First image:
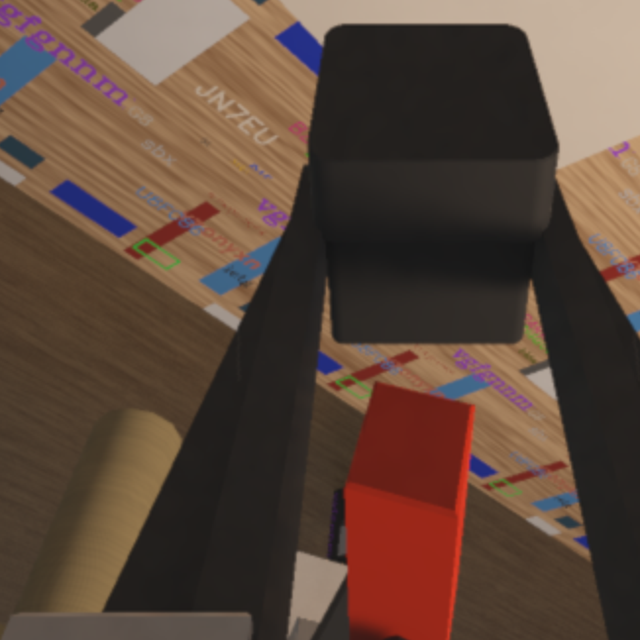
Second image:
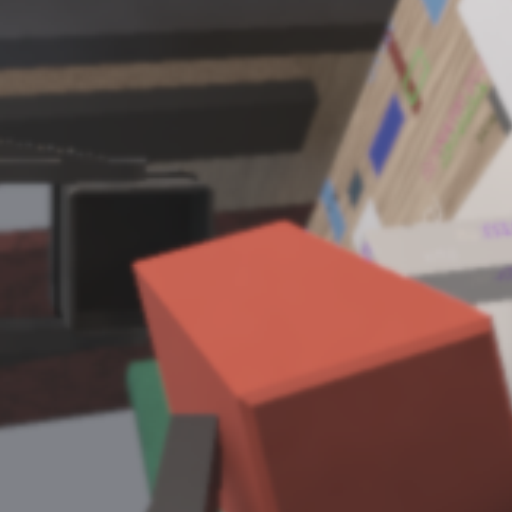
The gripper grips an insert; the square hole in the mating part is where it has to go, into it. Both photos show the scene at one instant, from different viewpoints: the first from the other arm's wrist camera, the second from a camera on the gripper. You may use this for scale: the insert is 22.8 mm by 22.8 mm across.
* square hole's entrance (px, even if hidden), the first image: (424, 265)
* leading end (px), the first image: (413, 441)
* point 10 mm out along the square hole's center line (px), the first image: (423, 306)
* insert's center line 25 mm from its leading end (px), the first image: (410, 508)
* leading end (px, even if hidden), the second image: (227, 316)
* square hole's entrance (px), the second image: (142, 260)
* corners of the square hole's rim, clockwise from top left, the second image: (74, 194), (208, 191), (209, 324), (75, 331)
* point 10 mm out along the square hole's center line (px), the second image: (149, 267)
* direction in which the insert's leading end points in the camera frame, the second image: [-0.22, 0.01, 0.98]
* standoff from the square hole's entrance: 59 mm
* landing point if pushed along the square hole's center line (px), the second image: (167, 264)
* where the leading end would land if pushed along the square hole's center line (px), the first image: (417, 241)
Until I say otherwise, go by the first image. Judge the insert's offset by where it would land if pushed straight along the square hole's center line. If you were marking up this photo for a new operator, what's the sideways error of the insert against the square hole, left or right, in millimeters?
Left, 1 mm
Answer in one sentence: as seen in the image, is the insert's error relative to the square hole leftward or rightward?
Its error is leftward.
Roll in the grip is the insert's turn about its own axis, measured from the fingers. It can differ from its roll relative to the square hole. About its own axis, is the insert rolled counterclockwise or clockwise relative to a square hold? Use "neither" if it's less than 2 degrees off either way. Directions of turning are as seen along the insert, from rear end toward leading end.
counterclockwise
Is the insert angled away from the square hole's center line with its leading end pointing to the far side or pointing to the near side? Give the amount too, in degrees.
1 degree to the far side
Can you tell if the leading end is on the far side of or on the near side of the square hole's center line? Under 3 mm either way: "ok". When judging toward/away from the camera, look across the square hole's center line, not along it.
far side
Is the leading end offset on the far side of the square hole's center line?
yes
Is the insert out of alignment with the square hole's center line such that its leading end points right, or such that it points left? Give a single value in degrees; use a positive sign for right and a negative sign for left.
1
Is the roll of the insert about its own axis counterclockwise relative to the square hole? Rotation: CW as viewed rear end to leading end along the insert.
yes
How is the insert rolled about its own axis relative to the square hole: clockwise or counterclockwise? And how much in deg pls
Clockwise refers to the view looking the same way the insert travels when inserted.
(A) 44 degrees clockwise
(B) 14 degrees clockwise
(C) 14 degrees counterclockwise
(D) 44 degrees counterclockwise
C
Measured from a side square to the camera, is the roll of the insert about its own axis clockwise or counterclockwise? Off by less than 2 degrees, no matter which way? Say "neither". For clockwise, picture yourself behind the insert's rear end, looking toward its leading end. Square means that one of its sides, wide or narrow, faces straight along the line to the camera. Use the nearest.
counterclockwise
